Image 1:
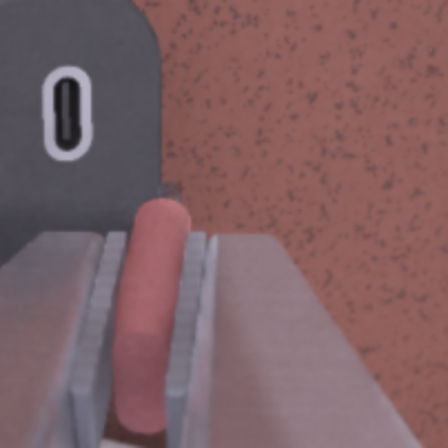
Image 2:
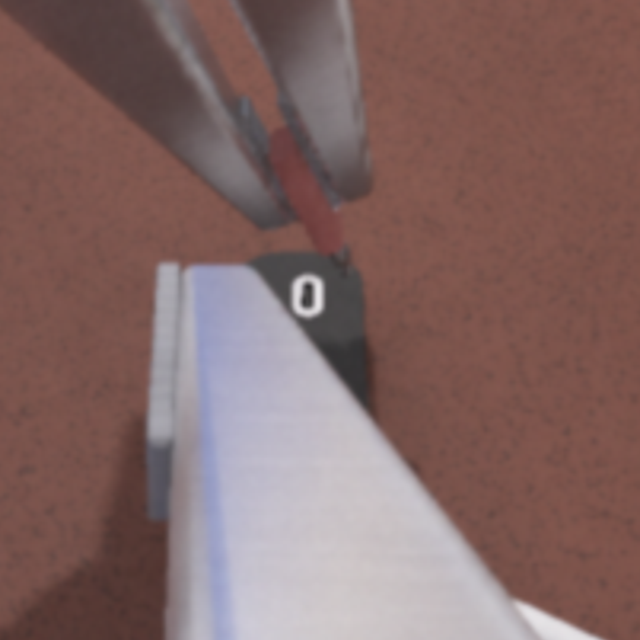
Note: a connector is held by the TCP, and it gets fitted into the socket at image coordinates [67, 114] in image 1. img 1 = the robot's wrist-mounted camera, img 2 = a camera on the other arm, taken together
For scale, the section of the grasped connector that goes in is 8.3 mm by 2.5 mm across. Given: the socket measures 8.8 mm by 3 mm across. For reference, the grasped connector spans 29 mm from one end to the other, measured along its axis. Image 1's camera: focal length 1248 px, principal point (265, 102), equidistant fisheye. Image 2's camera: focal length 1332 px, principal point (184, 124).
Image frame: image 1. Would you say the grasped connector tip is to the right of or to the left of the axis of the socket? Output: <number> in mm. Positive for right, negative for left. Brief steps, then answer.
Leading end at (170, 216), socket at (67, 114)
Gap along the axis ≈ 13.8 mm
Pushed straight in, it lands at (133, 159)
Its miss has a component of 63.2 px right
Scale that way ≈ 8.86 px/mm
Offset = 63.2 / 8.86 = 7.1 mm
=> +7.1

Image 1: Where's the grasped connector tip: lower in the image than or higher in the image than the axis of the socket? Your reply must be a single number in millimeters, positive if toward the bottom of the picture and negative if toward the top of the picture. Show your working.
Leading end at (170, 216), socket at (67, 114)
Gap along the axis ≈ 13.8 mm
Pushed straight in, it lands at (133, 159)
Its miss has a component of 56.1 px toward the bottom of the picture
Scale that way ≈ 8.24 px/mm
Offset = 56.1 / 8.24 = 6.8 mm
=> +6.8

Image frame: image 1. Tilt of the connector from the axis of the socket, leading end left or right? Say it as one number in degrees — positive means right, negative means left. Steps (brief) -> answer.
Leading end at (170, 216)
20 mm back along its center line: (152, 323)
If it were straight, that would be at (239, 318)
The difference has a component of 83.1 px left
At about 10.86 px/mm, that's 83.1 / 10.86 = 7.7 mm
Its tail end leans asin(7.7 / 20) = 23° that way, so its leading end points right
=> +23
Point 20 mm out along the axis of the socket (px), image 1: (116, 196)
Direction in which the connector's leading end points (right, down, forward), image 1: [0.01, -0.39, 0.92]
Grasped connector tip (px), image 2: (346, 262)
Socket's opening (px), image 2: (307, 295)
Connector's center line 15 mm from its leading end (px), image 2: (313, 203)
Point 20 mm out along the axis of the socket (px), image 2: (305, 214)
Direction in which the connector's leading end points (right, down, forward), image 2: [0.44, 0.76, 0.47]
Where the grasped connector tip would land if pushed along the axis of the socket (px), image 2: (346, 318)

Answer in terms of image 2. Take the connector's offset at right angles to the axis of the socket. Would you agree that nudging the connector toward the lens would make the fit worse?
Yes

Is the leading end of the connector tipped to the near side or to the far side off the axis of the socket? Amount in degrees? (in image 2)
0°
